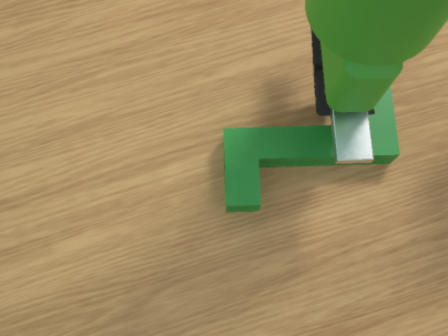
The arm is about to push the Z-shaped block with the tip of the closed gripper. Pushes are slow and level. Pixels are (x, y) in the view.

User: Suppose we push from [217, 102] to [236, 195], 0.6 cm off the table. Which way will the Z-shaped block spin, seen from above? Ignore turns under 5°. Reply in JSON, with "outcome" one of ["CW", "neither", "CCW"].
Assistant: {"outcome": "CCW"}

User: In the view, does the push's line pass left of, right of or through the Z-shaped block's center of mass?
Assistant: Left of it

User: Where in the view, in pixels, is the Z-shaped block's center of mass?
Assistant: [308, 146]

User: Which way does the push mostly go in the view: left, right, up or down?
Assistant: down
